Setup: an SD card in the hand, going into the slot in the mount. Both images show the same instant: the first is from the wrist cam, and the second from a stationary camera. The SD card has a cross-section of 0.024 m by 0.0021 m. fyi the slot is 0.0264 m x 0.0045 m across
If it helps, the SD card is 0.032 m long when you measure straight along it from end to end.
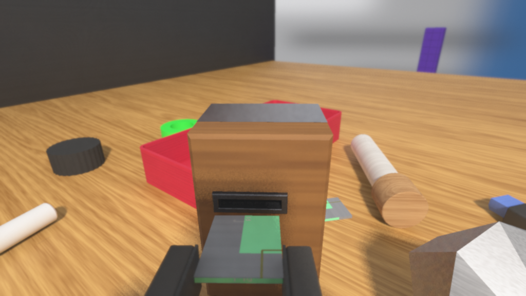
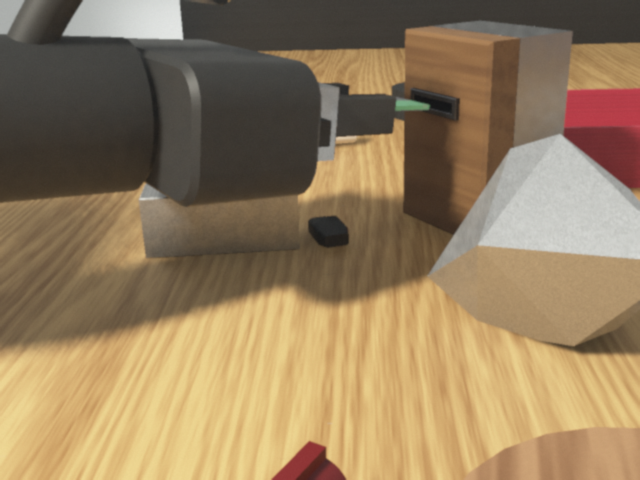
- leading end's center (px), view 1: x=247, y=217
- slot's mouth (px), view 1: x=249, y=204
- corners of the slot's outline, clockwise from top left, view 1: x=217, y=199, x=281, y=200, x=281, y=209, x=218, y=208
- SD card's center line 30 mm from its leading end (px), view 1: x=239, y=275
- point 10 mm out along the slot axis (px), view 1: x=247, y=219
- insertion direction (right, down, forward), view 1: [0.05, -0.41, 0.91]
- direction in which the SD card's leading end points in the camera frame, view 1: [0.02, -0.30, 0.95]
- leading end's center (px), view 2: x=411, y=102
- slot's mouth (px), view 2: x=431, y=104
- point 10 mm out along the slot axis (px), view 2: x=413, y=107
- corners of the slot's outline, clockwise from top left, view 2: x=413, y=94, x=451, y=103, x=451, y=114, x=413, y=104
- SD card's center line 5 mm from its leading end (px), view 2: x=402, y=103
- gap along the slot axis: 12 mm
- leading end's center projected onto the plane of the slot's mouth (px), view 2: x=432, y=99
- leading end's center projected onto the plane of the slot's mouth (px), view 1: x=249, y=200
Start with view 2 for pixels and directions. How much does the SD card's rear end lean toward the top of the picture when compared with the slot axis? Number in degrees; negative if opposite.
6.0
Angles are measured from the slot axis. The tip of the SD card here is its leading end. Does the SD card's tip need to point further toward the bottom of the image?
No
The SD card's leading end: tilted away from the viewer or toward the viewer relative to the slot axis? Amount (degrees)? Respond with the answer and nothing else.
away, 3.5 degrees
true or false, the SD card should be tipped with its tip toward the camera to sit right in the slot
true
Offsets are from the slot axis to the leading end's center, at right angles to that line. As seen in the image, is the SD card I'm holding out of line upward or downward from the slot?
upward
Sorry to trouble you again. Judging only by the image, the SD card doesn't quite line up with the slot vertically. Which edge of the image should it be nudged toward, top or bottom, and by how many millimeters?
Bottom, 2 mm
